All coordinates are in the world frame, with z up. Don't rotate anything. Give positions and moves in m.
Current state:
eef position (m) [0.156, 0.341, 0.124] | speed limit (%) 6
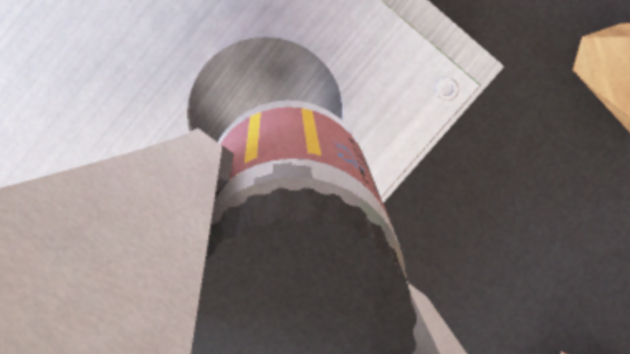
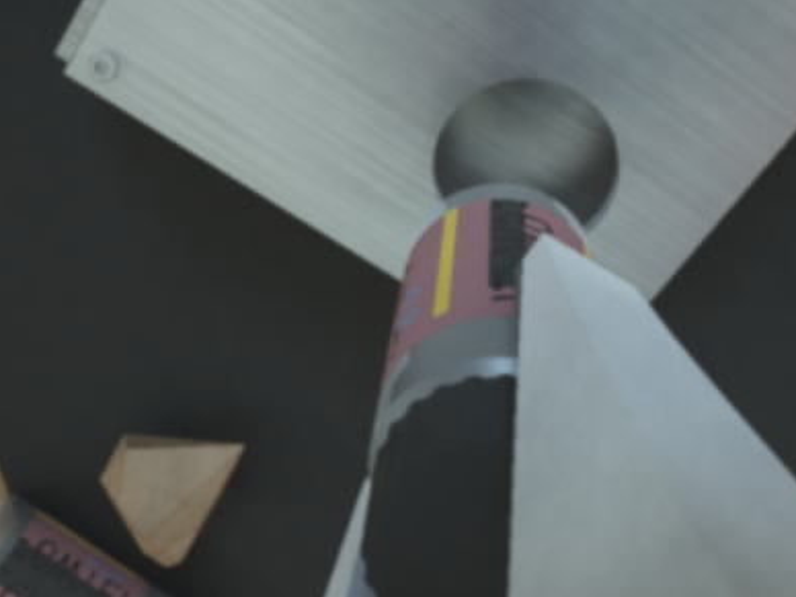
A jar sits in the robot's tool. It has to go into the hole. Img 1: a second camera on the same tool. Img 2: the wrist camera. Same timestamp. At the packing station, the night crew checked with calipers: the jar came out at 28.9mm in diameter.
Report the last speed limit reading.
6%

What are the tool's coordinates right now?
[0.156, 0.341, 0.124]

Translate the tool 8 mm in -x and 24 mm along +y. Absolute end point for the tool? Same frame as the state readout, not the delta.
[0.148, 0.365, 0.124]
